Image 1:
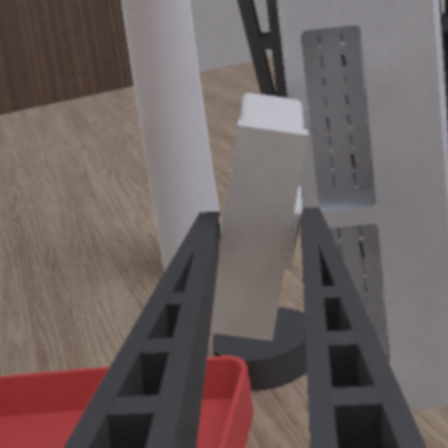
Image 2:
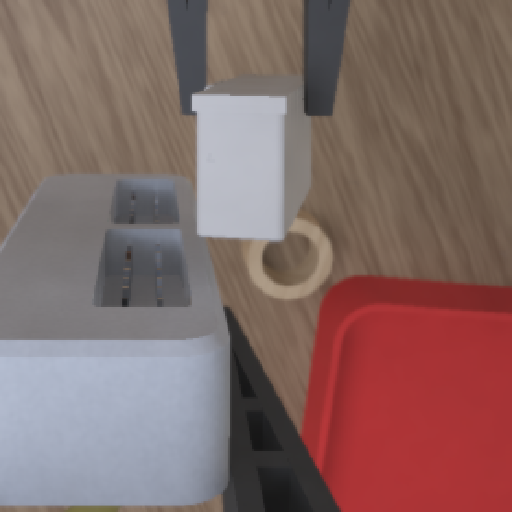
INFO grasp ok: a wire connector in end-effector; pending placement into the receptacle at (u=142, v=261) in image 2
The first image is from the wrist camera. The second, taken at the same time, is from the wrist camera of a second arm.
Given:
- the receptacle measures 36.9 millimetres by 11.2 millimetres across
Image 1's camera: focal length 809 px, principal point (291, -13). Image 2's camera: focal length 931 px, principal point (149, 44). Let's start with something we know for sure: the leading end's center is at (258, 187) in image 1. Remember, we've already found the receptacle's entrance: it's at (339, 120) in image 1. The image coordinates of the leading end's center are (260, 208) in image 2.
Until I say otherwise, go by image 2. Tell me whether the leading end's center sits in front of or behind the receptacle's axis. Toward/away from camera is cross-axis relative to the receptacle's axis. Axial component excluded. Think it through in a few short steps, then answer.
Image 2: leading end at (260, 208), receptacle at (142, 261)
Image 1: leading end at (258, 187), receptacle at (339, 120)
Let g be the gap along the axis, d the offset away from image 2's camera, and s the offset to the right in image 2
s ≈ 15.8 mm
In image 2 it looks 7.2 mm out along the axis: 0.97 g + 0.26 d - 0.02 s = 7.2
In image 1 it looks 9.5 mm out along the axis: 0.38 g + 0.92 d - 0.13 s = 9.5
Solving: g = 4.9 mm, d = 10.5 mm
Answer: Behind

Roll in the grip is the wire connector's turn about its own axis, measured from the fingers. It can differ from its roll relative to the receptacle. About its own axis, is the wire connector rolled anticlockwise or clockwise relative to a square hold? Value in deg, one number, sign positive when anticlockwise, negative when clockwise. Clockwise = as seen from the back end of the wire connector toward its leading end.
-11

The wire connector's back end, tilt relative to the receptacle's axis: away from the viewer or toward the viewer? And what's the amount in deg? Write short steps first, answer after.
Leading end at (260, 208)
10 mm back along its center line: (260, 137)
If it were straight, that would be at (260, 137)
The difference has a component of 0.0 px toward the viewer
At about 1.06 px/mm, that's 0.0 / 1.06 = 0.0 mm
Its back end leans asin(0.0 / 10) = 0° that way
Answer: 0 deg

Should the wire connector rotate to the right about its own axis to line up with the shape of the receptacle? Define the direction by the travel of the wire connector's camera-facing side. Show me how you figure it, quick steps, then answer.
Across its leading end, its midline runs from (222, 206) to (299, 210)
Matched to the receptacle, that would run from (221, 208) to (299, 208)
So it's rolled about 15° to the left
Answer: Yes

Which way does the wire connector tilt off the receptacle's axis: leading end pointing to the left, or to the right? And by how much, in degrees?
0 deg

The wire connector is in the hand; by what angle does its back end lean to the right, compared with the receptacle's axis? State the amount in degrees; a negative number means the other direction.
0

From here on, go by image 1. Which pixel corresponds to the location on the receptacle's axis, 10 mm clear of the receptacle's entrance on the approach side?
(343, 142)

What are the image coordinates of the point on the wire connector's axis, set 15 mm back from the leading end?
(255, 228)

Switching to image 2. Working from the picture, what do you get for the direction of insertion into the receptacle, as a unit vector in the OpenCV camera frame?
[0.00, 1.00, 0.04]

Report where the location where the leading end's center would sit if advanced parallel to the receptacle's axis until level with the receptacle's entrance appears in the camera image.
(260, 243)

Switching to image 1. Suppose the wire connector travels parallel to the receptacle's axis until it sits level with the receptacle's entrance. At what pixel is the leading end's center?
(259, 175)
